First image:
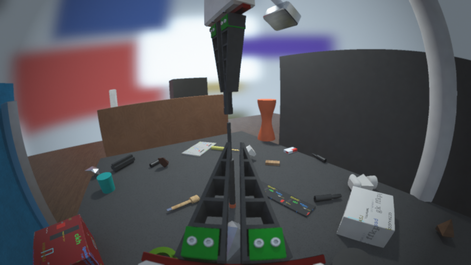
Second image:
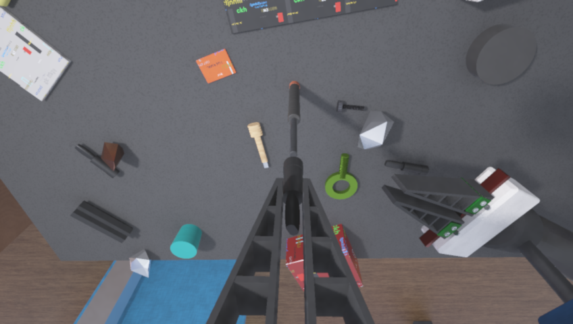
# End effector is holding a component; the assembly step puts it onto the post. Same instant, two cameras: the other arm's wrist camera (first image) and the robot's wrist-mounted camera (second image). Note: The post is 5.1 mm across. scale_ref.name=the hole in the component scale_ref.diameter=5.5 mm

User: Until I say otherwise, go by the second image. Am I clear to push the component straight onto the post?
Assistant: Yes. It's lined up and straight, so push it straight on.
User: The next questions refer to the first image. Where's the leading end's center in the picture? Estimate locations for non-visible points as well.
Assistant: [228, 113]
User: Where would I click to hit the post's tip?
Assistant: [228, 122]
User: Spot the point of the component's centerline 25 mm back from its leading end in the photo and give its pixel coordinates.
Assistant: [227, 94]
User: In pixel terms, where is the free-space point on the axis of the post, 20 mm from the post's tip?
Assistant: [228, 107]
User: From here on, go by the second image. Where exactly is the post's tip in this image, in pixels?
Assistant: [293, 154]
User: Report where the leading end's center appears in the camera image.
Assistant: [293, 164]
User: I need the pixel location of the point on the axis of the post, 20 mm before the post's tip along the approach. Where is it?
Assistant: [293, 173]
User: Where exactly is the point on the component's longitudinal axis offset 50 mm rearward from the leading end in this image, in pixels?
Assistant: [292, 226]
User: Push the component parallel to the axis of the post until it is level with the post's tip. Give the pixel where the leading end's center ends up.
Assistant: [293, 154]
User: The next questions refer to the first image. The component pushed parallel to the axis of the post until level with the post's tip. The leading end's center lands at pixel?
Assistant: [228, 122]
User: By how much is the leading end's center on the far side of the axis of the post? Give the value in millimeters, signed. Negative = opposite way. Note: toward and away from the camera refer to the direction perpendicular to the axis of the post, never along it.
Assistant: 0.1
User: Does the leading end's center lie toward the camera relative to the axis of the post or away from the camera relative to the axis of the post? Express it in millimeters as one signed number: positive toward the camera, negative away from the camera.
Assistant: -0.1
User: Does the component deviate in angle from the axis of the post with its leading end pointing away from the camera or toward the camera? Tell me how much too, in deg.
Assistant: 0°
